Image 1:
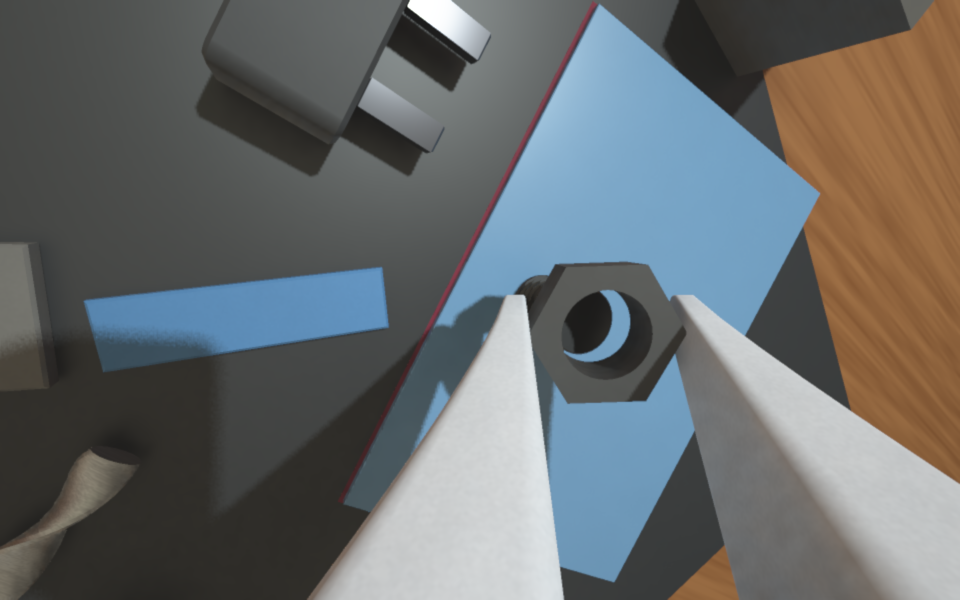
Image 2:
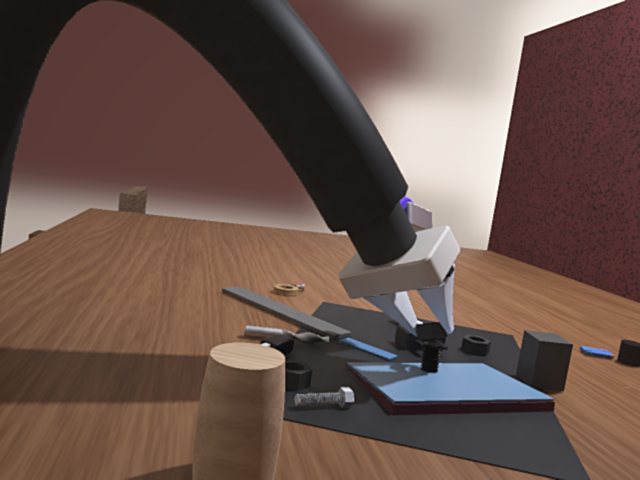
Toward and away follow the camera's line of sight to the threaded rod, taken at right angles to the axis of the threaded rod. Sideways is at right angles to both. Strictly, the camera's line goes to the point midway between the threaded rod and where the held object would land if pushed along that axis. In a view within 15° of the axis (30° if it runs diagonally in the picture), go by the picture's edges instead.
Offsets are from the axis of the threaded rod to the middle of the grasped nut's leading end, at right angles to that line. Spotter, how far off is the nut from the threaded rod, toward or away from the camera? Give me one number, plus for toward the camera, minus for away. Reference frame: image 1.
+1 mm

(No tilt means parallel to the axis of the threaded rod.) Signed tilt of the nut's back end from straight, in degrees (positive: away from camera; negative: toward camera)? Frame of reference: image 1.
-17°

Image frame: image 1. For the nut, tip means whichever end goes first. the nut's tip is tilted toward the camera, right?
no
